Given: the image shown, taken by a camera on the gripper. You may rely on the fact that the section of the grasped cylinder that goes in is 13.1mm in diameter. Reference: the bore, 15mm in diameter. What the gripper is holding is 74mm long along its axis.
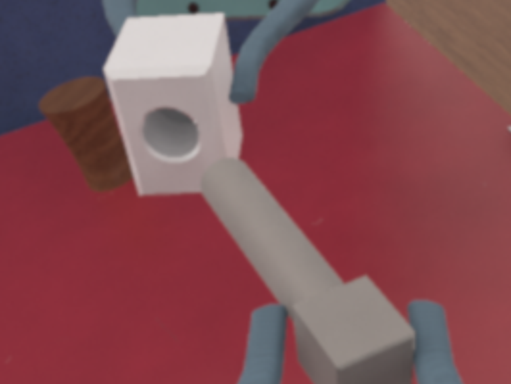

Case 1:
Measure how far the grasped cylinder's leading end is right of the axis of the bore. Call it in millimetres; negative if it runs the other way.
16
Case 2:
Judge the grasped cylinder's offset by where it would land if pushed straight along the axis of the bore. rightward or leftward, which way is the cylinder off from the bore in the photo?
rightward
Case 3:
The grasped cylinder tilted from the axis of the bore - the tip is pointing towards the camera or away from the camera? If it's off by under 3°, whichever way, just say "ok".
away
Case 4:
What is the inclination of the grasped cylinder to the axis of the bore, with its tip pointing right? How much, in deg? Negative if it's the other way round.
-26.7
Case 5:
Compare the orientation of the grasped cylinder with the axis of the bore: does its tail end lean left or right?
right
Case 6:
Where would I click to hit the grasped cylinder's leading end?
(225, 181)
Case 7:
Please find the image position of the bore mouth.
(170, 135)
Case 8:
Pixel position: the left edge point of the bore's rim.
(141, 127)
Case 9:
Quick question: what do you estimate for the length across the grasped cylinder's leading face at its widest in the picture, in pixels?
52
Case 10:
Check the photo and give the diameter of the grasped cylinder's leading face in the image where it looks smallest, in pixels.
42
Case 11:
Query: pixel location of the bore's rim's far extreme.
(165, 158)
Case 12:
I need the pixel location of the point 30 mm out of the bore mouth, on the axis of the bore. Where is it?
(150, 204)
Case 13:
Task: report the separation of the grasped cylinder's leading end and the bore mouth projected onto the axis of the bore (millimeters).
16
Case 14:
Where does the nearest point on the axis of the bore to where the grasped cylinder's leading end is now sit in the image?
(160, 170)
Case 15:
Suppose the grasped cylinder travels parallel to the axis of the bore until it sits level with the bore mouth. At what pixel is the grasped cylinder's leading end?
(231, 146)
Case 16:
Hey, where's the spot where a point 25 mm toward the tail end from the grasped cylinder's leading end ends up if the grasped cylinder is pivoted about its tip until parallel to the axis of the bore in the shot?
(213, 245)
